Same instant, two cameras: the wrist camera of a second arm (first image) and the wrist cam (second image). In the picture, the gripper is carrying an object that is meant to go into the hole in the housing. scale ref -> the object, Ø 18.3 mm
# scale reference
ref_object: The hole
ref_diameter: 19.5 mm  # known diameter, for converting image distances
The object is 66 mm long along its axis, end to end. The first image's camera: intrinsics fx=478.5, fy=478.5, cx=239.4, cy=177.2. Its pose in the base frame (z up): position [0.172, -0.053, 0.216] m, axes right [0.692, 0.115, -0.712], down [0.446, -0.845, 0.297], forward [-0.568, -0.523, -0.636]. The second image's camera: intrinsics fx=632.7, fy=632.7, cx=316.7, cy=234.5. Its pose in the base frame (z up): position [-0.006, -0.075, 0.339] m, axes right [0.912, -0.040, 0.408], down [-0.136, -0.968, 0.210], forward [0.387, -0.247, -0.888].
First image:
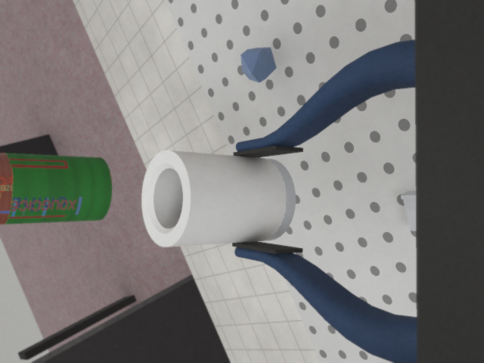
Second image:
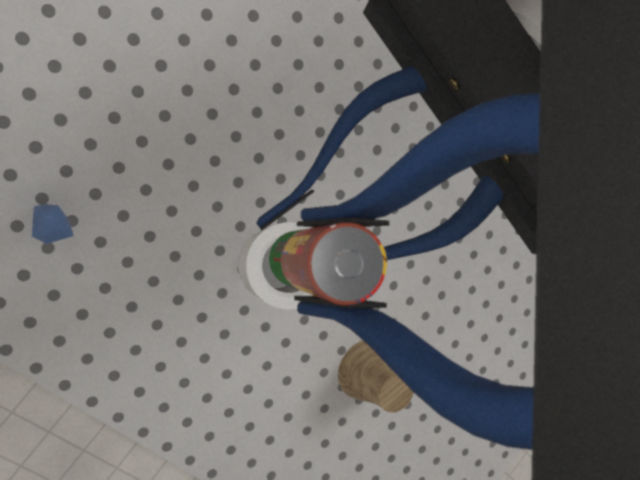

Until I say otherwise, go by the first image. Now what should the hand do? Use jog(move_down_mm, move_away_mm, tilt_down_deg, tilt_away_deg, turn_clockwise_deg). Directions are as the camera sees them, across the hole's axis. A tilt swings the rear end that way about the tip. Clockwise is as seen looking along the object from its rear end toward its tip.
jog(2.6, 0.8, -1, 0, 0)
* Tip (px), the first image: (99, 188)
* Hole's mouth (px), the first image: (164, 198)
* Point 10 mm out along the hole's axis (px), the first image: (135, 198)
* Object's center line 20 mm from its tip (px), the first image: (27, 188)
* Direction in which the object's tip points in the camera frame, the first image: [0.78, 0.02, 0.63]
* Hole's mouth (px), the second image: (289, 265)
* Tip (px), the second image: (297, 258)
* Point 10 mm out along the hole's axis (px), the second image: (294, 266)
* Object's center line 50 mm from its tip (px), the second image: (332, 262)
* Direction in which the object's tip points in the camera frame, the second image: [-0.20, 0.02, 0.98]
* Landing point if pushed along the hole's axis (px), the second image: (287, 258)
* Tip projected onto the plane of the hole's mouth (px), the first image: (165, 190)

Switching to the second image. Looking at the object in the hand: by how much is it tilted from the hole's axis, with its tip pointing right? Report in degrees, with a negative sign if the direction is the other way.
-1

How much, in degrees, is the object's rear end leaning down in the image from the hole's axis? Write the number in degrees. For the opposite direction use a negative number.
1
